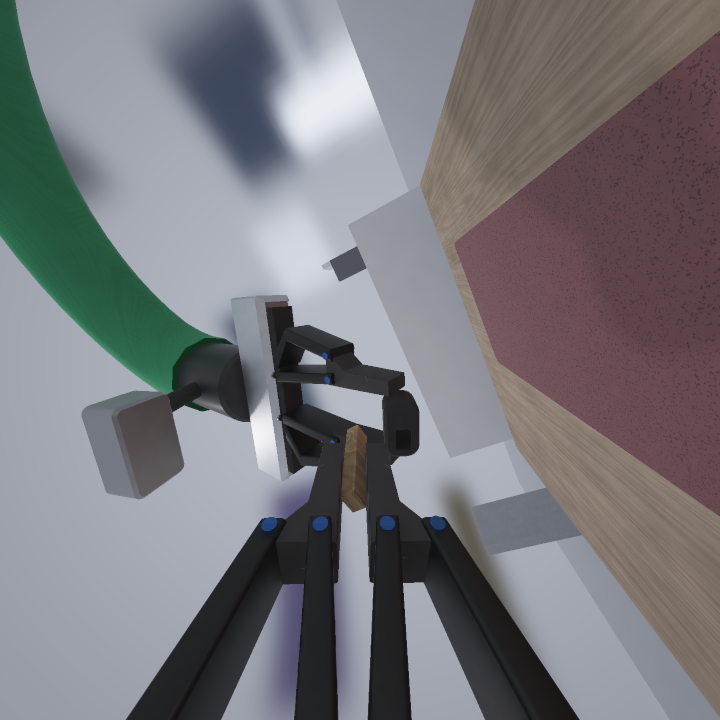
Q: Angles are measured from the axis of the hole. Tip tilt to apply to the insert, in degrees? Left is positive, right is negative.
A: +2°
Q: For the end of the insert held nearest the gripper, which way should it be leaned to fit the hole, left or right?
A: right
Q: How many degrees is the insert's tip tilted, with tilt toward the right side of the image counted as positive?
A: 2°
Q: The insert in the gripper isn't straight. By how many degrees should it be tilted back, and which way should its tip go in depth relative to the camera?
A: 11°, tip away from the camera
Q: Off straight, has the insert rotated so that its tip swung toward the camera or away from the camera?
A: Toward the camera
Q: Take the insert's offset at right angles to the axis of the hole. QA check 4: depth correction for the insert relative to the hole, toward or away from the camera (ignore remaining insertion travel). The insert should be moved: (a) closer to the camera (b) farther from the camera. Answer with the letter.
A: b
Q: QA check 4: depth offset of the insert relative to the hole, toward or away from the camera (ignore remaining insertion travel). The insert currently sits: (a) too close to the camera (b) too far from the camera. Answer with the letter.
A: a
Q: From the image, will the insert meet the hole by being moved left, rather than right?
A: No
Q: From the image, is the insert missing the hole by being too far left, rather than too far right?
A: Yes
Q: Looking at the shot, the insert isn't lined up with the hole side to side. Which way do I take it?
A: Right
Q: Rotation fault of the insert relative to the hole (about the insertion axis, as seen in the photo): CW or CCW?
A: CCW
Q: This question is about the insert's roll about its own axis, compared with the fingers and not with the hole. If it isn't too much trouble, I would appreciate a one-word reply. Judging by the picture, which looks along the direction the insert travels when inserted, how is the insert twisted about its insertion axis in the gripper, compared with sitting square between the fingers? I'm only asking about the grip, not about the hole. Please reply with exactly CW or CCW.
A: CCW
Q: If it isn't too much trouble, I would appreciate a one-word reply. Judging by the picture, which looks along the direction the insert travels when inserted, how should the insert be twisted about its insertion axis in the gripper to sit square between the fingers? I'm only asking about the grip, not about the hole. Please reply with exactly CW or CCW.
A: CW
